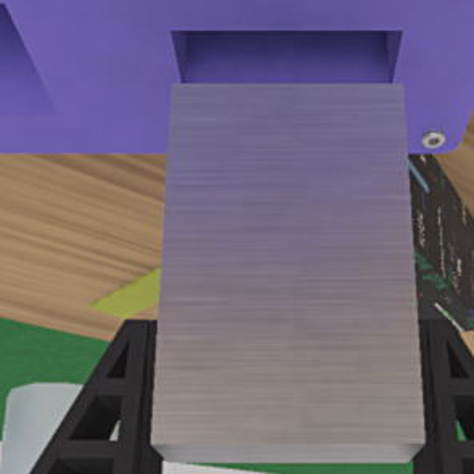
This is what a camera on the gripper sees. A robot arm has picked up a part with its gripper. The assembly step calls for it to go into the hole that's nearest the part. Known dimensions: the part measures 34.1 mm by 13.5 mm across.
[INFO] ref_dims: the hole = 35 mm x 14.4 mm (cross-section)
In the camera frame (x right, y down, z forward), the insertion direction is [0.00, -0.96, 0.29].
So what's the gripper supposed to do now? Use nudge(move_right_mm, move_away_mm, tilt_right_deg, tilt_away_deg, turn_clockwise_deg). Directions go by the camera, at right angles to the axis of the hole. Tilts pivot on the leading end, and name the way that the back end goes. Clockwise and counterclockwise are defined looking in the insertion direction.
nudge(-0.1, 0.3, 0, 0, 0)
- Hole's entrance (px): (286, 64)
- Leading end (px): (287, 113)
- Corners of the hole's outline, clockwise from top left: (170, 30), (403, 30), (389, 95), (183, 95)
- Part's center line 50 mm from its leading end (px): (288, 426)
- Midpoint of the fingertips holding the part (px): (287, 331)
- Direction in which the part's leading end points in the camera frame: [0.00, -0.96, 0.29]
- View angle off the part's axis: 52 degrees
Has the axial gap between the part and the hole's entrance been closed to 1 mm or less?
No
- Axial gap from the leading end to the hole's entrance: 9.4 mm
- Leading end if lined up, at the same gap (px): (286, 114)
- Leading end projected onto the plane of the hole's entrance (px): (287, 63)
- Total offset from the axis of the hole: 0.3 mm
